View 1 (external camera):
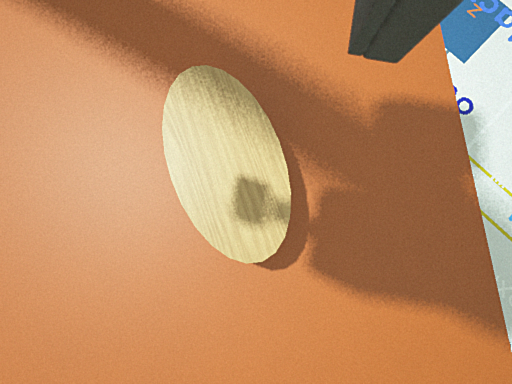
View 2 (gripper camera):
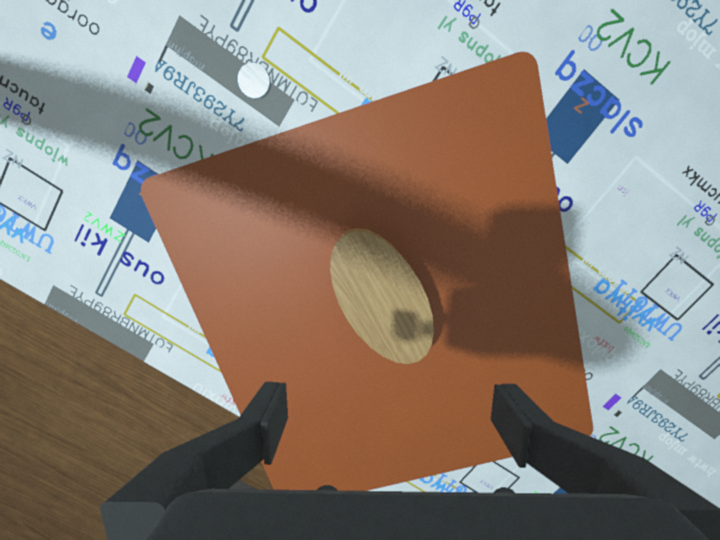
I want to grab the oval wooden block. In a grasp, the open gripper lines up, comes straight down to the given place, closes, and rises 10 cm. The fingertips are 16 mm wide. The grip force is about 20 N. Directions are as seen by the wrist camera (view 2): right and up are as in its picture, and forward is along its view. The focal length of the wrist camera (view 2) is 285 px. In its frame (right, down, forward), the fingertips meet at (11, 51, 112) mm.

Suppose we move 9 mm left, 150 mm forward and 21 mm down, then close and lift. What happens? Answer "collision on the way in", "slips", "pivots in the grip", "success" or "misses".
collision on the way in

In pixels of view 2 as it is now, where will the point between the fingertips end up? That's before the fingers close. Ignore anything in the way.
(362, 348)
